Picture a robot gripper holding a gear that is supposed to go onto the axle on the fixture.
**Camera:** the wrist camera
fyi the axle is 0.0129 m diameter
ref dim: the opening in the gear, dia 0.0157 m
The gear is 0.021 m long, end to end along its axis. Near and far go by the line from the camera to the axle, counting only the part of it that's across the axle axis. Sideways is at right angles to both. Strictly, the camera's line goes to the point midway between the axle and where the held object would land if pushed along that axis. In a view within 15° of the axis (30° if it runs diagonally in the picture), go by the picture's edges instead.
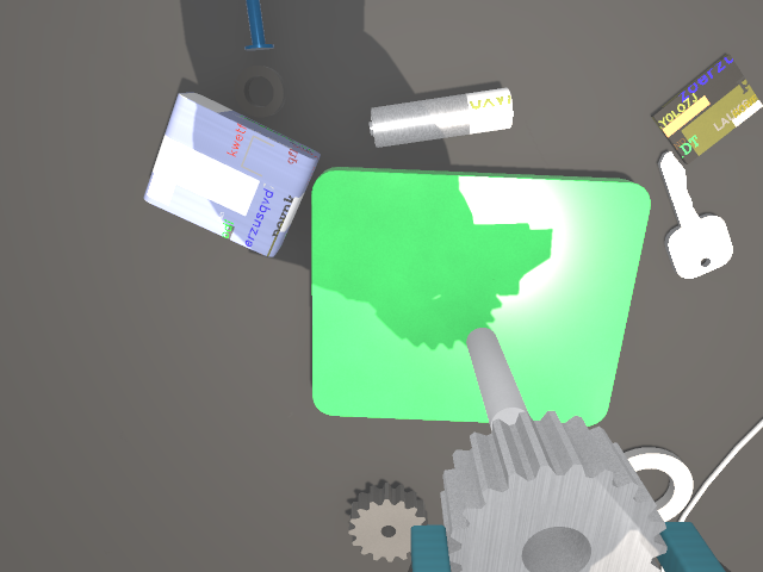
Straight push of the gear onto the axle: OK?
Yes. It's lined up and straight, so guide it straight on.
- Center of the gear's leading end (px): (534, 490)
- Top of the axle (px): (511, 425)

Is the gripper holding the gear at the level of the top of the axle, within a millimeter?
No
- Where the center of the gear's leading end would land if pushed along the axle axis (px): (511, 425)
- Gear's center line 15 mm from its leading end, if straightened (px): (550, 534)
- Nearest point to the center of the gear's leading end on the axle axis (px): (534, 490)
